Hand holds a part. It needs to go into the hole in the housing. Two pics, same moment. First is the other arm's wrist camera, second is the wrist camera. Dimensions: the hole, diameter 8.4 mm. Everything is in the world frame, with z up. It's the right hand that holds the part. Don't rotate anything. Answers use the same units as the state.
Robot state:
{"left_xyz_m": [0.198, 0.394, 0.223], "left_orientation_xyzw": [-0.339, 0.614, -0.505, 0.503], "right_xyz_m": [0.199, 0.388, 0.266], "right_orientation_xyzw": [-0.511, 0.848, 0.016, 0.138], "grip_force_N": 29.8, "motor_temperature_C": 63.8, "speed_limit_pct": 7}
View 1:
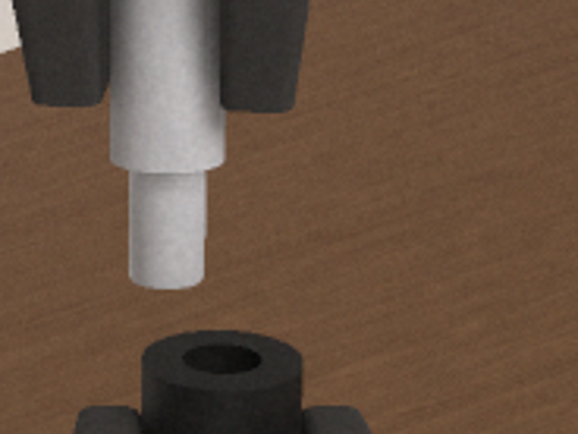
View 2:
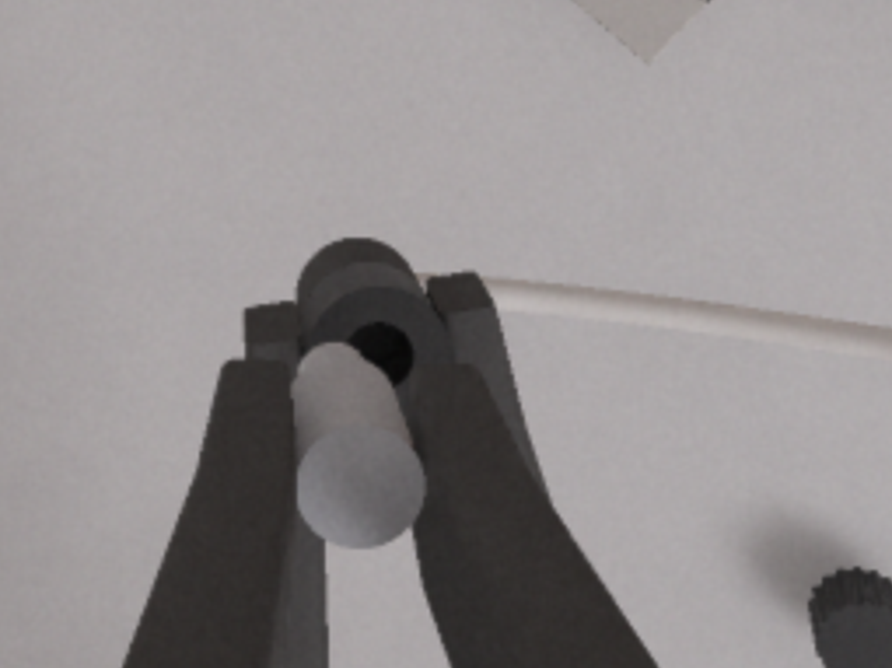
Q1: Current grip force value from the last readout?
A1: 29.8 N
